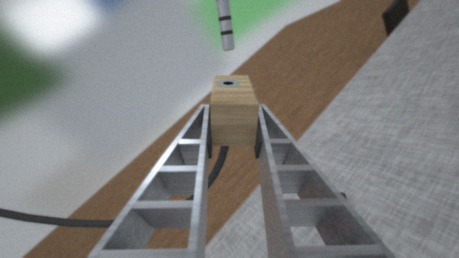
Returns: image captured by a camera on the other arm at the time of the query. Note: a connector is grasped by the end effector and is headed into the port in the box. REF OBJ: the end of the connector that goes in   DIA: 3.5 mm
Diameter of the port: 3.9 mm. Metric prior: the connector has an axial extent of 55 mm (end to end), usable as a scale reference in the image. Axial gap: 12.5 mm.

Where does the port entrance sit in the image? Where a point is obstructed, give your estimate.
(228,83)
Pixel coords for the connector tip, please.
(229,50)
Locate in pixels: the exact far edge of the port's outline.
(228,81)
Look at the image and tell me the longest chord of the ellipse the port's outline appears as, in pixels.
11 px
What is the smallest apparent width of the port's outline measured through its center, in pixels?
3 px
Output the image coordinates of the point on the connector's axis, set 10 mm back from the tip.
(223,11)
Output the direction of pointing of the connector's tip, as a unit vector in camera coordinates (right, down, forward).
[0.14, 0.89, 0.43]
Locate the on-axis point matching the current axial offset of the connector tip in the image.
(228,46)
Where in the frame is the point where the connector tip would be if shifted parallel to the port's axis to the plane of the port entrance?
(228,90)
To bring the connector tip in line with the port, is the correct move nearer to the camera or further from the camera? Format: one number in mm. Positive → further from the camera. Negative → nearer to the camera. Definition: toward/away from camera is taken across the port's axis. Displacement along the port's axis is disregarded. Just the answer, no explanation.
7.6
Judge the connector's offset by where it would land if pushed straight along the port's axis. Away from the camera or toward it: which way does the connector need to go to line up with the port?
away
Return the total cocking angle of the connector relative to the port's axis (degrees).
11°
